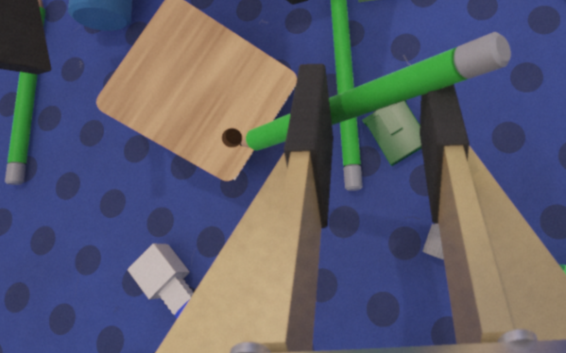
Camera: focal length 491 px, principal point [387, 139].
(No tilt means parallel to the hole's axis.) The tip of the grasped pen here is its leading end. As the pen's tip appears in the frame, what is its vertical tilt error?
Tip tilted down
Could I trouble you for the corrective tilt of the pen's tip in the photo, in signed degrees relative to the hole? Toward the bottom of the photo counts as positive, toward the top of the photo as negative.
-13°
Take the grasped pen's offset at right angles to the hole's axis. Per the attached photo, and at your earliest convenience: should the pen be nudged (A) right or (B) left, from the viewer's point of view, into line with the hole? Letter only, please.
B
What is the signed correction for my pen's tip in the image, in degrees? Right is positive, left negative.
31°
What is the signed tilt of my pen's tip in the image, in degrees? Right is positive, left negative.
-31°
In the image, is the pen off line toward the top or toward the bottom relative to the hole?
Toward the bottom
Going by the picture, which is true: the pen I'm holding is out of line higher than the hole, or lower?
lower
